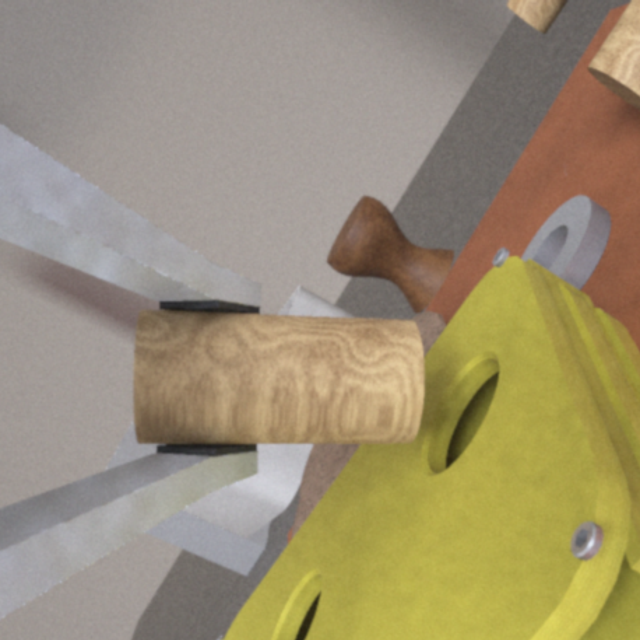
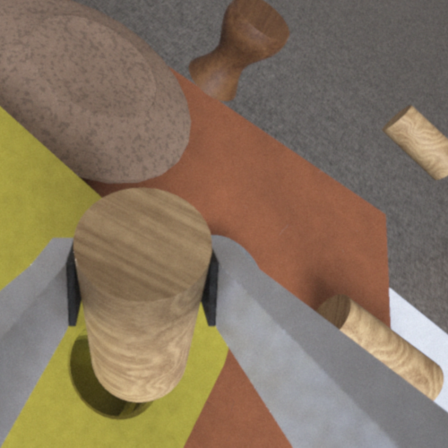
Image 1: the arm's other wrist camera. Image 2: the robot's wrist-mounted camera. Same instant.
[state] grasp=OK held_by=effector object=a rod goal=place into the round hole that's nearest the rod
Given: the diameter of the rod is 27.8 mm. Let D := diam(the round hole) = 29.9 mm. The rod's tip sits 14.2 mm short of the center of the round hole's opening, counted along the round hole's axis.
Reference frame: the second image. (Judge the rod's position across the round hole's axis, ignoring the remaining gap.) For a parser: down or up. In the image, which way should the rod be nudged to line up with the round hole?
up
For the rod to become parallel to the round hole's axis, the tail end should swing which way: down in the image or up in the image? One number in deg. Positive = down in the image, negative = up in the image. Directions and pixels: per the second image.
4.1
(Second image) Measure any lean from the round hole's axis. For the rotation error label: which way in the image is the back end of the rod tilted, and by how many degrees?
Left, 26.5°
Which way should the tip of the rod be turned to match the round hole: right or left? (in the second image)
Left
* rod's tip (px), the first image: (408, 381)
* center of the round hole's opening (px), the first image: (458, 412)
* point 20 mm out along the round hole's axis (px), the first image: (384, 372)
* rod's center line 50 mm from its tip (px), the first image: (176, 377)
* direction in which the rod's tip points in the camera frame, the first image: [0.97, 0.02, 0.26]
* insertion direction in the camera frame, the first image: [0.84, 0.46, 0.29]
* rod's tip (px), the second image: (139, 353)
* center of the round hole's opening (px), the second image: (116, 364)
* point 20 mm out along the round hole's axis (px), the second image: (146, 344)
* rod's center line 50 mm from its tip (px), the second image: (142, 259)
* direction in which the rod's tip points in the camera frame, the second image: [0.00, 0.63, 0.78]
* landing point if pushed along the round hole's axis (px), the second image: (118, 366)
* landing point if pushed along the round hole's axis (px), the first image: (460, 410)
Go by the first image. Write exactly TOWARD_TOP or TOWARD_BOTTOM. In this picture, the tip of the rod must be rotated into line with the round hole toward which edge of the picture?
TOWARD_BOTTOM
